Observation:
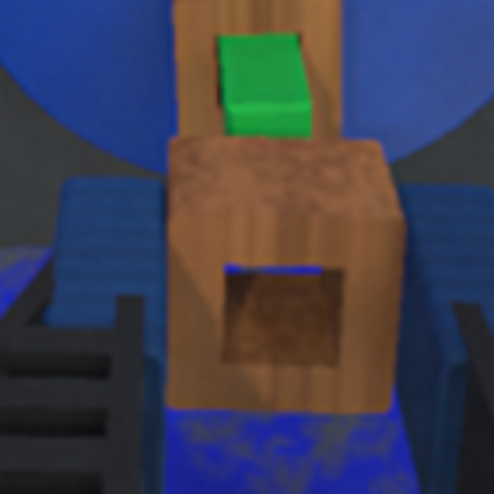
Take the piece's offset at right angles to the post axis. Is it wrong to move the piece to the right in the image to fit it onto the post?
No
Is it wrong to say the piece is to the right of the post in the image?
Yes
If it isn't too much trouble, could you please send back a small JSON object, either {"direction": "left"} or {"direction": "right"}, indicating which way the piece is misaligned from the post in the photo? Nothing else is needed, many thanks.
{"direction": "left"}
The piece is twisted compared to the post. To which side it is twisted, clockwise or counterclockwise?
Clockwise
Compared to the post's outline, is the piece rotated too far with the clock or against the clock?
with
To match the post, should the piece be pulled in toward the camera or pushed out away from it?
Pushed out
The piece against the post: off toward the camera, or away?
toward the camera
